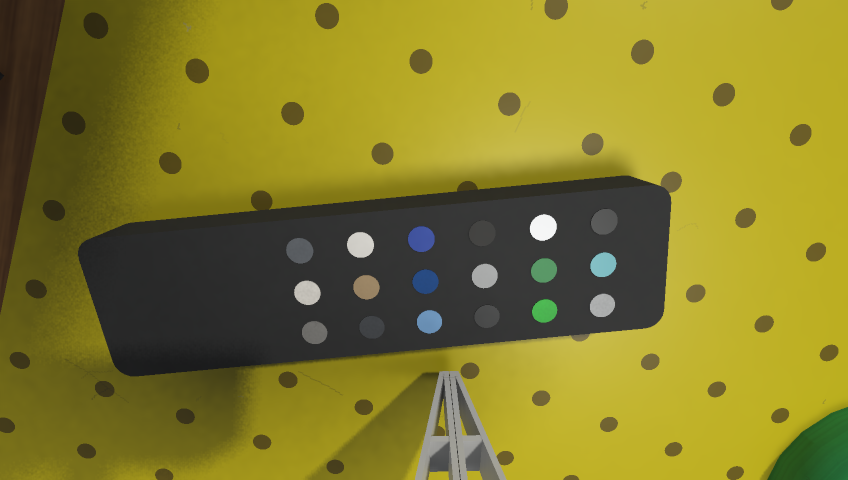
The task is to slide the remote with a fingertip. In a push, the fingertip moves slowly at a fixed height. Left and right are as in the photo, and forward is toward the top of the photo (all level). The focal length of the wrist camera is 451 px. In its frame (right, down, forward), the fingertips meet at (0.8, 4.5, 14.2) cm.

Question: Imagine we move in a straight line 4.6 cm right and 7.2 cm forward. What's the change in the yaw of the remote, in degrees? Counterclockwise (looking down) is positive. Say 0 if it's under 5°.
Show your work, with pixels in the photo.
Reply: The push goes from (448, 382) to (622, 149).
In the photo, it goes mostly up.
The center of mass is at (383, 274).
The push's line passes right of the center of mass.
Pushing up, right of the center of mass, turns it counterclockwise.
Answer: 28

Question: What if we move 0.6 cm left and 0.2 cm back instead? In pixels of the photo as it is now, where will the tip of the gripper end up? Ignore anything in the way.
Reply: (429, 386)
